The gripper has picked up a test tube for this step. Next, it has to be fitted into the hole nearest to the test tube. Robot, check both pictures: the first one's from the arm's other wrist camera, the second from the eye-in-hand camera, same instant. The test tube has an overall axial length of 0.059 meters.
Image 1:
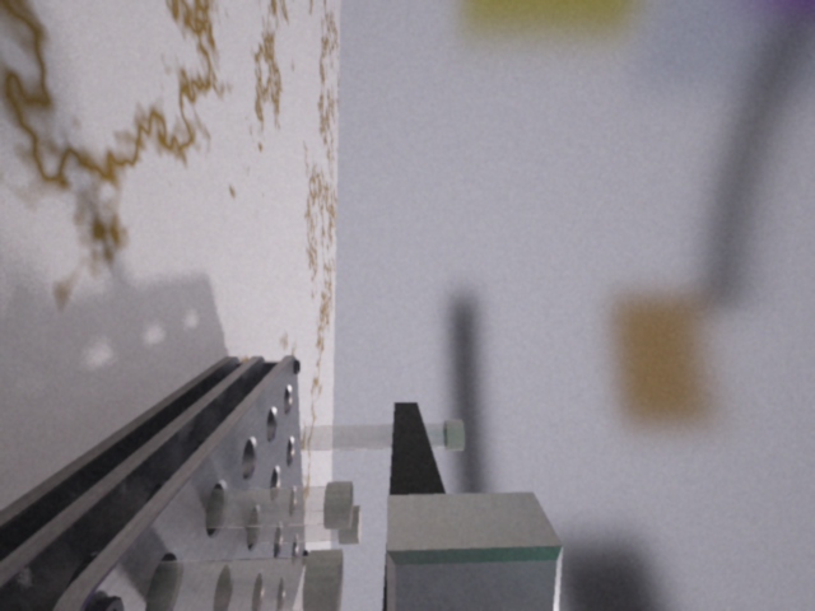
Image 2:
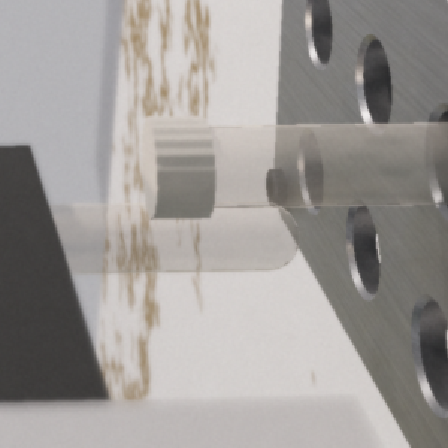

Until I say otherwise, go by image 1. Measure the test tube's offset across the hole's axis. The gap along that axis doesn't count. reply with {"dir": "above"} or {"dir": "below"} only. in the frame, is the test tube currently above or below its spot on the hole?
{"dir": "below"}
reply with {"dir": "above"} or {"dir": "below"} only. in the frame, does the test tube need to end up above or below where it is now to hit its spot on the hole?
{"dir": "above"}
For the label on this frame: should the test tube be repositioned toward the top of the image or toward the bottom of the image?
Top
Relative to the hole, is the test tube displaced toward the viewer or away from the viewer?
Toward the viewer
